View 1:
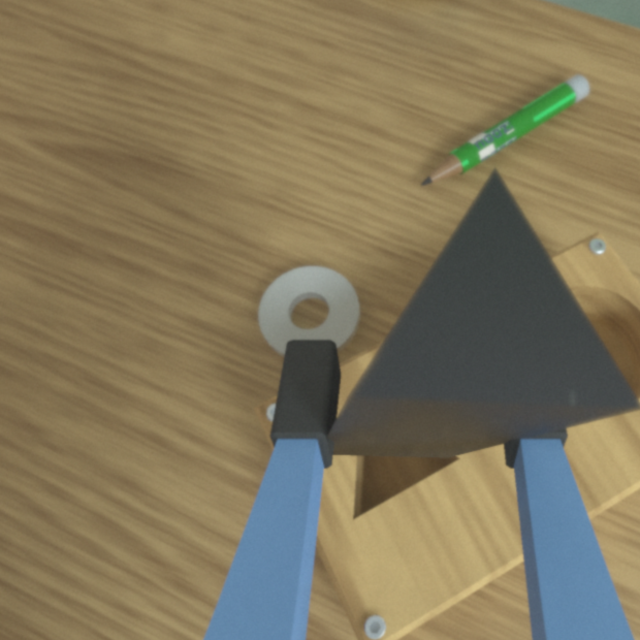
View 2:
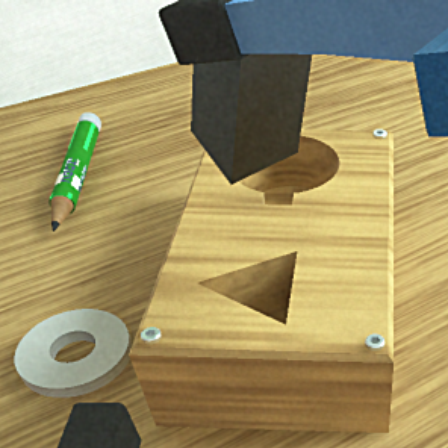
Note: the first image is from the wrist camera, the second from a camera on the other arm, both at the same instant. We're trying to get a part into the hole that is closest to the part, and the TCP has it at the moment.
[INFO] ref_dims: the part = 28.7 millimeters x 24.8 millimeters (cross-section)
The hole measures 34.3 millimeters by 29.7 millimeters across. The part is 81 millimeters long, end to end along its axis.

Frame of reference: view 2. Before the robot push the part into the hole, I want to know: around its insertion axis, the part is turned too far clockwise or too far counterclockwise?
Too far clockwise

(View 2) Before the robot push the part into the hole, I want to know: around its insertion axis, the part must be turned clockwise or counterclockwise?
Counterclockwise

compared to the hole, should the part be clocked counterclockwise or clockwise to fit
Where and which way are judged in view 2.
counterclockwise

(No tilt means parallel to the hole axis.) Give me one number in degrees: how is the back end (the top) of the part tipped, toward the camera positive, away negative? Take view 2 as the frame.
-4°

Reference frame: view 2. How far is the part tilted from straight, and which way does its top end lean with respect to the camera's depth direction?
4 degrees, top end away from the camera

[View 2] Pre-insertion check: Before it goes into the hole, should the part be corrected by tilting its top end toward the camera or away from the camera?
Its top end should be tilted 4° toward the camera.

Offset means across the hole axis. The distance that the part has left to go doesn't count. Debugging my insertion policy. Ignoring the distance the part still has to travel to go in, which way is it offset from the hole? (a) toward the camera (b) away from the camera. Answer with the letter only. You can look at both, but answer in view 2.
b

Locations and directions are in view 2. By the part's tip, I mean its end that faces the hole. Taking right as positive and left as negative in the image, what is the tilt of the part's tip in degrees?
-12°
